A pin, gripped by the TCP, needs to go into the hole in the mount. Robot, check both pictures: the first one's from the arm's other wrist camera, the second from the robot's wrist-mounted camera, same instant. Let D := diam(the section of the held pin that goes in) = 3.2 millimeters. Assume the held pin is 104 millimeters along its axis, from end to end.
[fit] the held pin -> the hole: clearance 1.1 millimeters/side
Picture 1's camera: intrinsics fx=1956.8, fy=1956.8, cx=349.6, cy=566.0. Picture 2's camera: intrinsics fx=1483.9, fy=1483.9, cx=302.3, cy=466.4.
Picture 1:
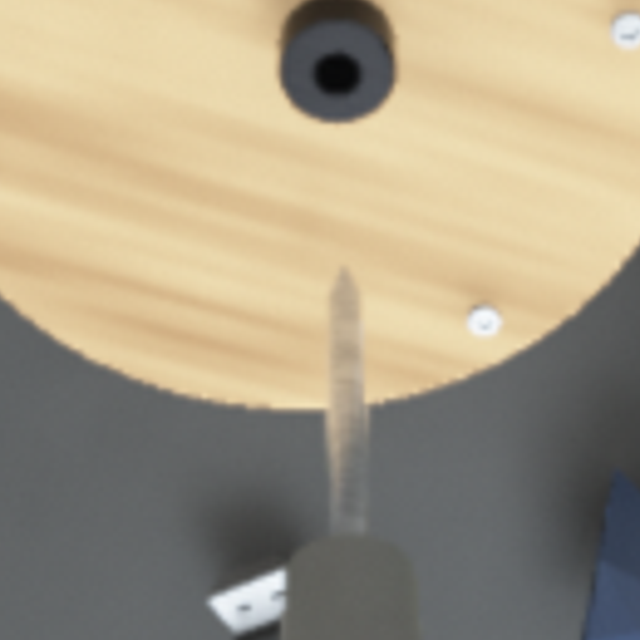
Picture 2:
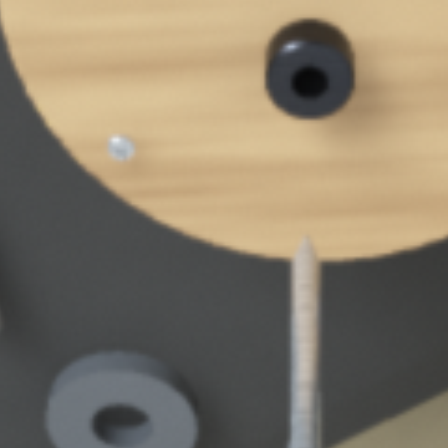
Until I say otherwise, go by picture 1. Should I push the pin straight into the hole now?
Yes. It's lined up and straight, so guide it straight in.
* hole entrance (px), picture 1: (337, 74)
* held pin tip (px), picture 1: (344, 267)
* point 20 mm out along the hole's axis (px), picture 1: (337, 180)
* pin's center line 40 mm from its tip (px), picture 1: (349, 567)
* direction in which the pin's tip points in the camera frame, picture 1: [-0.01, -0.70, 0.72]
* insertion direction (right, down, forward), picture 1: [-0.01, -0.70, 0.71]
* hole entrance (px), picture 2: (309, 82)
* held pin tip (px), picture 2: (306, 236)
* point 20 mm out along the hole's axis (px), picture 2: (310, 166)
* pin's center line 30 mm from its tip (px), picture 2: (305, 407)
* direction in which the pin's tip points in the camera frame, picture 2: [0.00, -0.72, 0.69]
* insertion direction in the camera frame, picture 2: [0.00, -0.72, 0.70]
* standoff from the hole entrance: 34.4 mm
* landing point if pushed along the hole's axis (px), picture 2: (305, 84)
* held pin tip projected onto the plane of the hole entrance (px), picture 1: (343, 74)
